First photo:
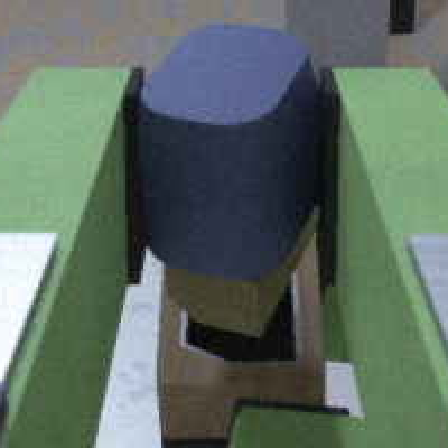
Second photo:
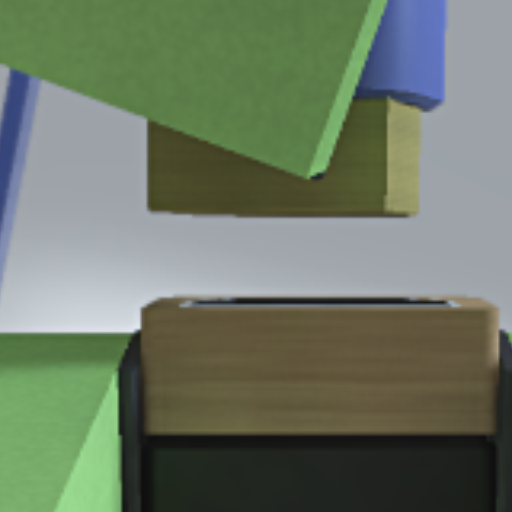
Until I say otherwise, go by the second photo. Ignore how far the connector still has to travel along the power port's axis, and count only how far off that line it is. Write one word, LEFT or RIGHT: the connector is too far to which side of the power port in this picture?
LEFT
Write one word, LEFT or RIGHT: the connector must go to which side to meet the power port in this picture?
RIGHT
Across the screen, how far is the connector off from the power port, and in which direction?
2.1 mm to the left
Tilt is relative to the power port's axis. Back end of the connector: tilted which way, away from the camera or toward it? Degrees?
Away from the camera, 2°
